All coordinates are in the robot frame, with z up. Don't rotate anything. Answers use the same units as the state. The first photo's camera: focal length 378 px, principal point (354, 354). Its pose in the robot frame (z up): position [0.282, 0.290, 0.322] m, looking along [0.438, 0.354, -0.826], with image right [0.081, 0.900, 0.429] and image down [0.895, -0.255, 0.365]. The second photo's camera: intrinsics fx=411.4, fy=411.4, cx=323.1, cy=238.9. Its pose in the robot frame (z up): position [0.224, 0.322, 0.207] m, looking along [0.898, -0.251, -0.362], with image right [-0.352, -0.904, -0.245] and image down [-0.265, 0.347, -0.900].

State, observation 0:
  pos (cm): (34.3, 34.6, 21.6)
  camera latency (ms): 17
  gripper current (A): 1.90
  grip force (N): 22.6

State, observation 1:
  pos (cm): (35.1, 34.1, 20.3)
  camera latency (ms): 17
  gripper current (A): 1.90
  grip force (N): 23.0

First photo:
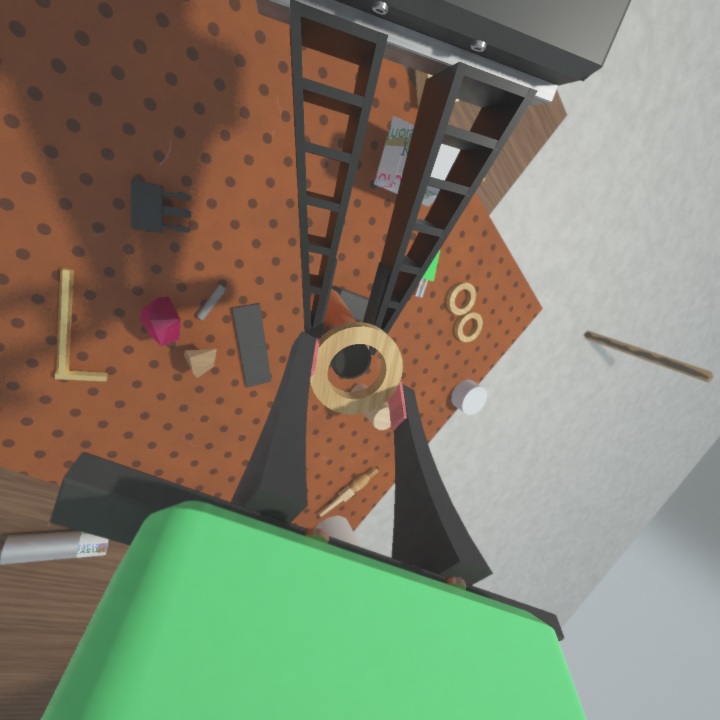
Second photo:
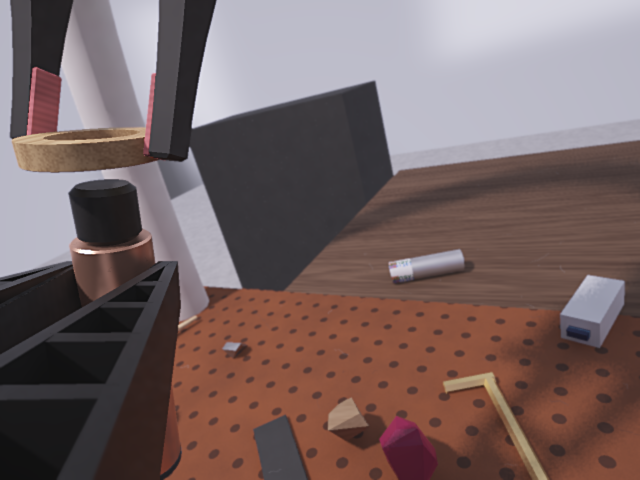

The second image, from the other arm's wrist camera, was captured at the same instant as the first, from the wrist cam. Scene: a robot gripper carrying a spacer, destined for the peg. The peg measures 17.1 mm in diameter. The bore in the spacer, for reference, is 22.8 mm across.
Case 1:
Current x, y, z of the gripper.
(35.1, 34.1, 20.3)
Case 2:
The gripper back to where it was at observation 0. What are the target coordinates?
(34.3, 34.6, 21.6)
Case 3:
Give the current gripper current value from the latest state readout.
1.90 A
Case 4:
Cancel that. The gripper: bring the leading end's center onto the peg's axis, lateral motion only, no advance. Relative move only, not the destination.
(0.1, 0.0, 0.0)
